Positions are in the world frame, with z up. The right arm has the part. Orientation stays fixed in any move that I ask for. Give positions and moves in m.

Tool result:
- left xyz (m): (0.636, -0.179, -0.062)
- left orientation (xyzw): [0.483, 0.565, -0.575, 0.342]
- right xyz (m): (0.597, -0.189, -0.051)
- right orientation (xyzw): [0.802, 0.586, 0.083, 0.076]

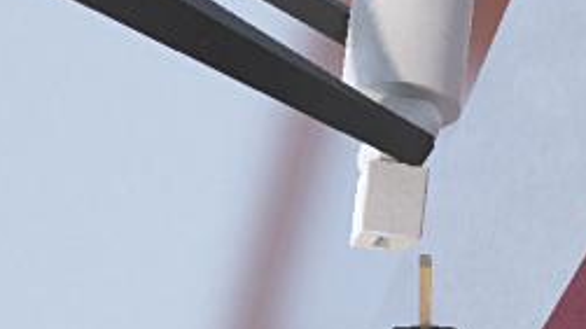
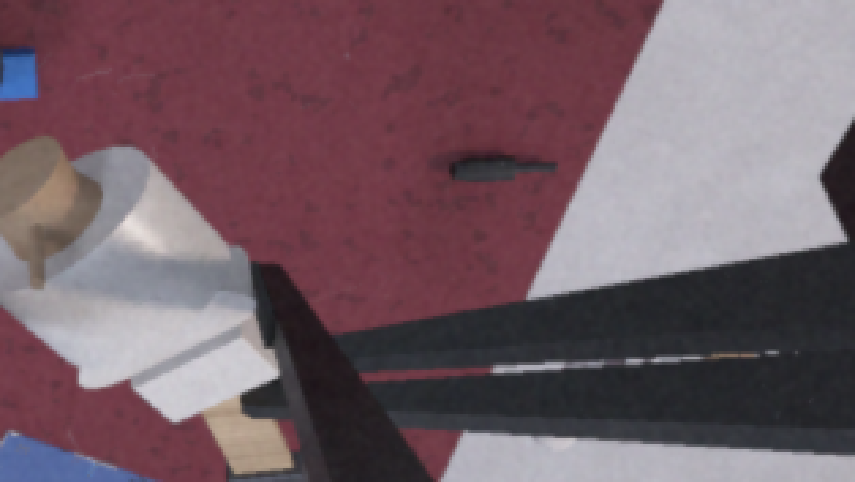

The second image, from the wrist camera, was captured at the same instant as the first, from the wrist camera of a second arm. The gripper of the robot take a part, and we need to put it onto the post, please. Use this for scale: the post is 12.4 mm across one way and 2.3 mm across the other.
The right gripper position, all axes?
(0.597, -0.189, -0.051)
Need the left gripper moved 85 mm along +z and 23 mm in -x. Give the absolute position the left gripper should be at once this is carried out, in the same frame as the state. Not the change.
(0.613, -0.179, 0.023)
